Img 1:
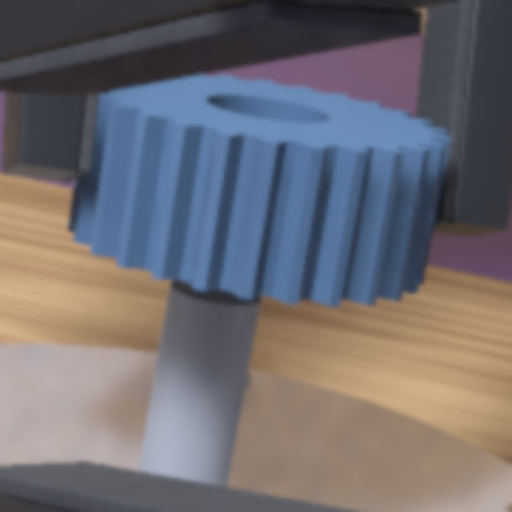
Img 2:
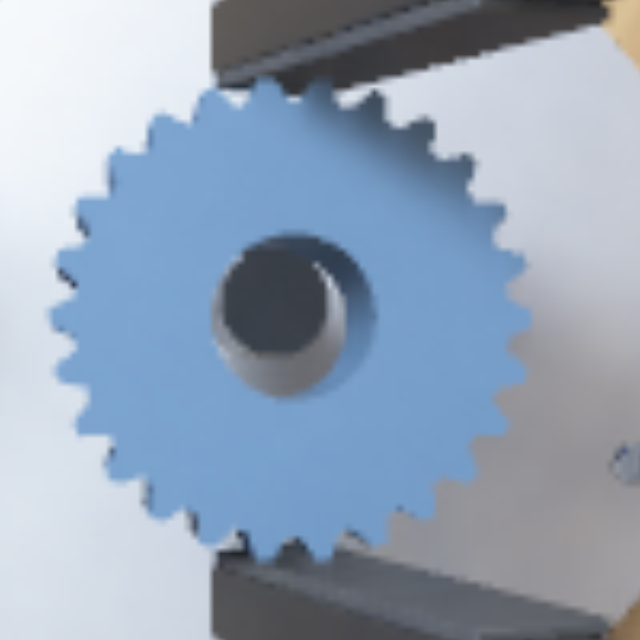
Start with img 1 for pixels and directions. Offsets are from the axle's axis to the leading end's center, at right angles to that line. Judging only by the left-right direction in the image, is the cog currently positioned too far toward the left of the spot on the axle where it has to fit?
No
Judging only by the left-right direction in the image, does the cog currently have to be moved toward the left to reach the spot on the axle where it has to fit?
Yes
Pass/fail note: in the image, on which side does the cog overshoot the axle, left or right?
Right
